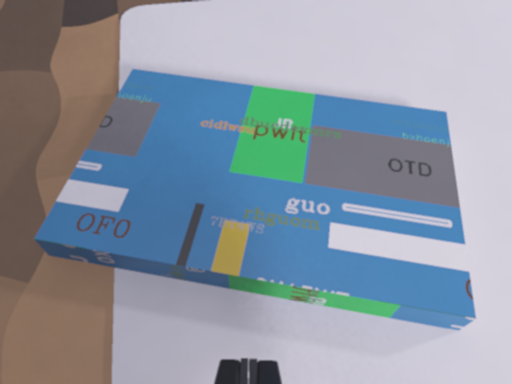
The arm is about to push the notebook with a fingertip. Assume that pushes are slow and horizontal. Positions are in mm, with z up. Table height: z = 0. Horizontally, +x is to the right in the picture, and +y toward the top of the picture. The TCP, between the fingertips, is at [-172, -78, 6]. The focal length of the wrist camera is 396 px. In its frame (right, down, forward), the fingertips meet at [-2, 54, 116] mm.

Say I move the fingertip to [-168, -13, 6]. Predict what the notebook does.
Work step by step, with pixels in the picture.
The push goes from [248, 376] to [260, 193].
In the picture, it goes mostly up.
The center of mass is at [266, 176].
The push's line passes through the center of mass.
Pushing up, through the center of mass, slides it with almost no turn.
Answer: It slides along with almost no turn.
